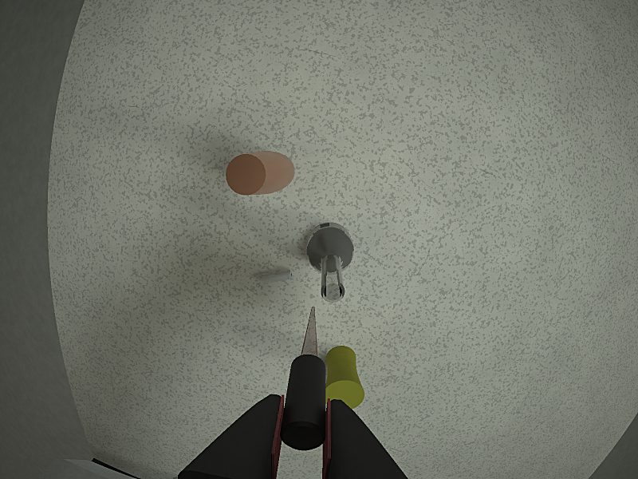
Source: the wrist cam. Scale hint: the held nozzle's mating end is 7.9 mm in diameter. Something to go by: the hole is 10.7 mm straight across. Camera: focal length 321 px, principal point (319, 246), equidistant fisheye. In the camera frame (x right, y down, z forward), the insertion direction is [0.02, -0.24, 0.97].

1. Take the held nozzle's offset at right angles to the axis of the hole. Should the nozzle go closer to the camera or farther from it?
Closer
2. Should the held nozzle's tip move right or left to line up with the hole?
right
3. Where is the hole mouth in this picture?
(332, 292)
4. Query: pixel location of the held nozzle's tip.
(313, 307)
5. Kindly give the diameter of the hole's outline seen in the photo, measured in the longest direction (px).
19 px
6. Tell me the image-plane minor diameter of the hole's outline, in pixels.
17 px
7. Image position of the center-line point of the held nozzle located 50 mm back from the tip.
(308, 360)
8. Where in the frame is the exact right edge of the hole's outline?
(342, 292)
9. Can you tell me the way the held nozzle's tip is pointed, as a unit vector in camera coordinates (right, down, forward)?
[0.02, -0.24, 0.97]
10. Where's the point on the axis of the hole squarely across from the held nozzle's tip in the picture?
(333, 303)
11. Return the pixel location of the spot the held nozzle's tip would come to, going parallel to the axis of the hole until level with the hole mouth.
(314, 296)
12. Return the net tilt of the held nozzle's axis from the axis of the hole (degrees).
0°
